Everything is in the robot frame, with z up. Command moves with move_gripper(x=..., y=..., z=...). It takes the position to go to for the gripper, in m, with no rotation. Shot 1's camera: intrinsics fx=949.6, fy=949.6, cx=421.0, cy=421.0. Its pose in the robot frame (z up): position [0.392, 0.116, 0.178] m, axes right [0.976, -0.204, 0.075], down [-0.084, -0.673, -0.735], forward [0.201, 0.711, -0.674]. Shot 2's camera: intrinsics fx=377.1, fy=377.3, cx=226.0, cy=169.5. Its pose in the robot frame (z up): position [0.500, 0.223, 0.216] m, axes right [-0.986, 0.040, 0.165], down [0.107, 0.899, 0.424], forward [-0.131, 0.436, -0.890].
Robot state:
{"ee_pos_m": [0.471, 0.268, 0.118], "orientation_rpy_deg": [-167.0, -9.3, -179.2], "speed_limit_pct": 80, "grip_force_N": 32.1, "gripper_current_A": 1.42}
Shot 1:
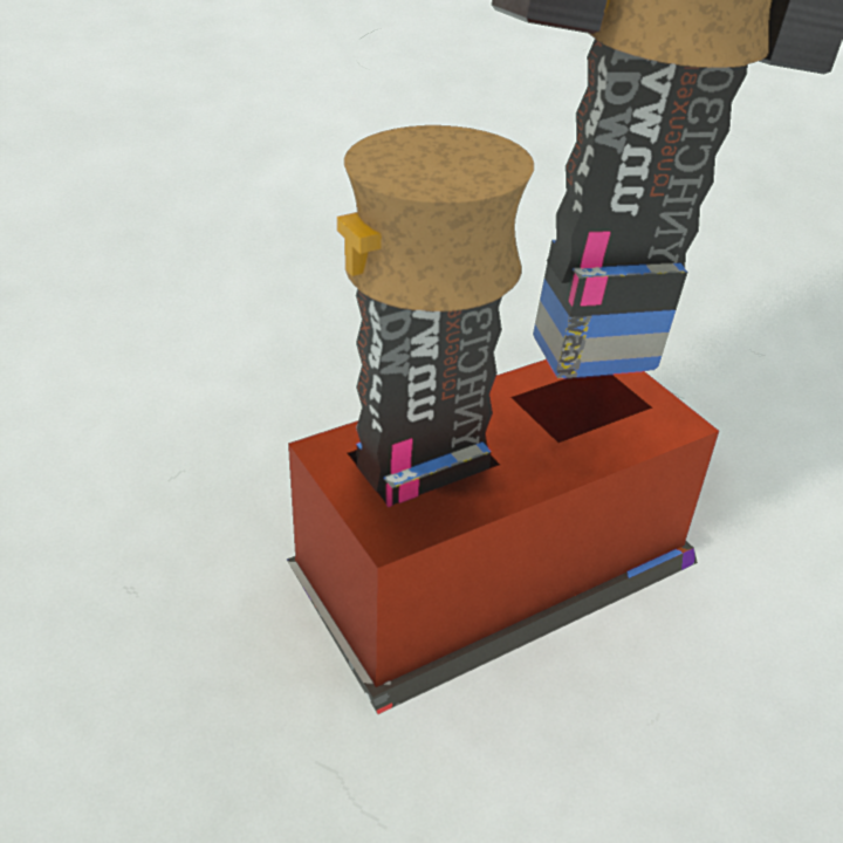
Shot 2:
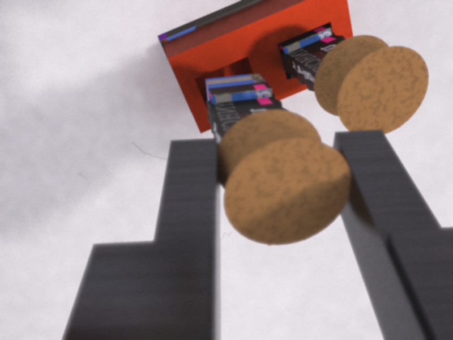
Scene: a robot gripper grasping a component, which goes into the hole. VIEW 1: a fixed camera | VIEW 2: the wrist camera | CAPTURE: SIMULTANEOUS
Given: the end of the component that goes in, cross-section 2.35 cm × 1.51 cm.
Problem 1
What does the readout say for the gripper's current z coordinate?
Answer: 0.118 m

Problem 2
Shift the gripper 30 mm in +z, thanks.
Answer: move_gripper(x=0.471, y=0.268, z=0.148)

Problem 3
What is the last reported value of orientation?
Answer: [-167.0, -9.3, -179.2]

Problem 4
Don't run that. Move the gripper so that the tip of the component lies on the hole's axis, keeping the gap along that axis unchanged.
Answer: move_gripper(x=0.471, y=0.269, z=0.118)
